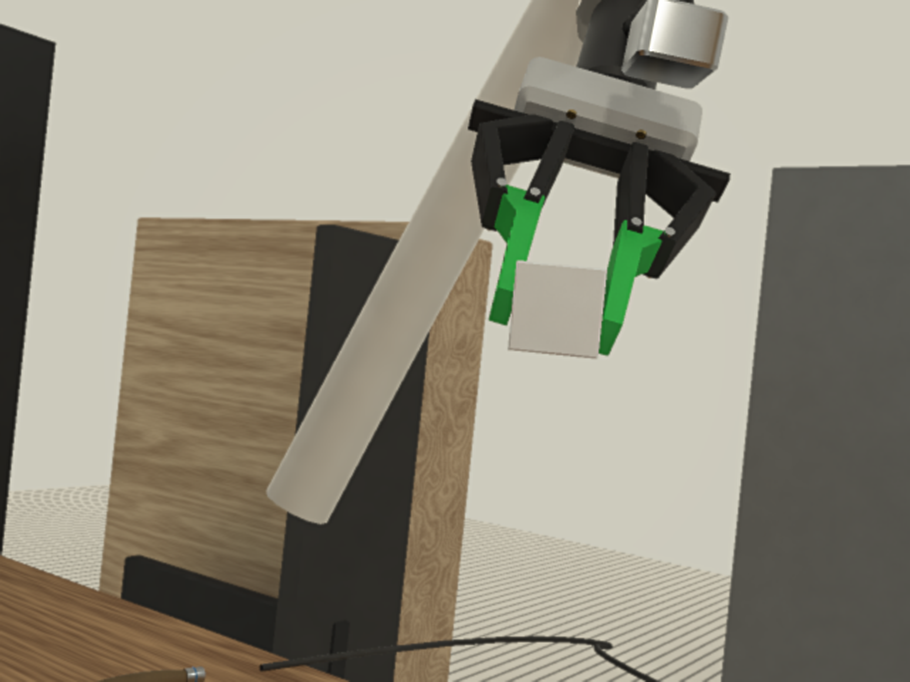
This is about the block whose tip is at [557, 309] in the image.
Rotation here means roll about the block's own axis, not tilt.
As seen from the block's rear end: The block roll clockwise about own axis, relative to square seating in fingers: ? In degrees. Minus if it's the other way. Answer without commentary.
11
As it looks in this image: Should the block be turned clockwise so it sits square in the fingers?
yes
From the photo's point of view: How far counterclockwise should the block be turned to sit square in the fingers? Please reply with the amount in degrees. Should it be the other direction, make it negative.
-11
